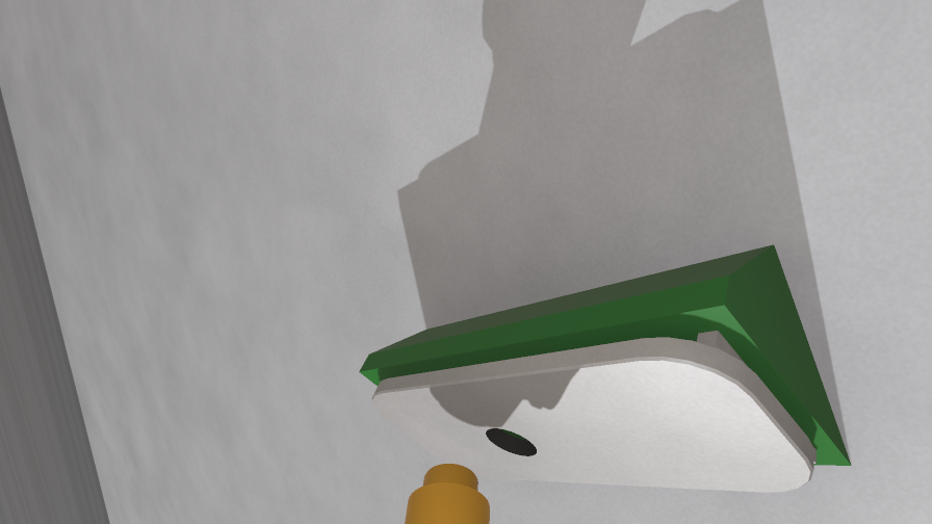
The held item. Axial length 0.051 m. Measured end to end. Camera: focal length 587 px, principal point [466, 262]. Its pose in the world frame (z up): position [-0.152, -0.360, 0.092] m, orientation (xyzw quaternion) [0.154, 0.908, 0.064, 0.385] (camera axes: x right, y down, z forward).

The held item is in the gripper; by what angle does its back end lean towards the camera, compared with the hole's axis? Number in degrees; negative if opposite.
18

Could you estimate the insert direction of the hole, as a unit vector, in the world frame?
[0.00, -0.57, -0.82]

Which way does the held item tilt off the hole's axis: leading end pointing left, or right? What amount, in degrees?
16 degrees left
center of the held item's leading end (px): [451, 479]
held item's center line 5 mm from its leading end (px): [449, 501]
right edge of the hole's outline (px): [536, 453]
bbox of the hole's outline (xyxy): [485, 428, 536, 456]
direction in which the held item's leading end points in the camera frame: [0.06, -0.59, 0.80]
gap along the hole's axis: 12.1 mm
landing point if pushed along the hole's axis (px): [472, 427]
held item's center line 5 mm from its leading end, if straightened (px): [441, 502]
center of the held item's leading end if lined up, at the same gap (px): [491, 496]
